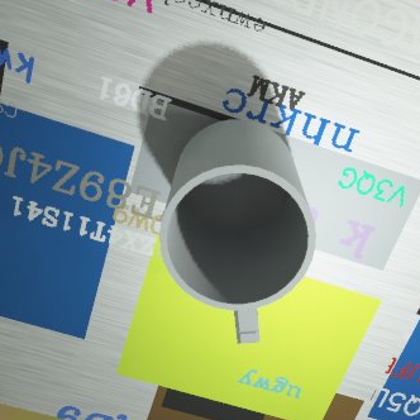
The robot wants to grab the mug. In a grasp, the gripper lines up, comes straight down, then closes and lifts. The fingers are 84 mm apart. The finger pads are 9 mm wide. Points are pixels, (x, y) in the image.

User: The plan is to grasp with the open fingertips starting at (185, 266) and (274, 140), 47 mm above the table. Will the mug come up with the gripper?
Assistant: Yes.
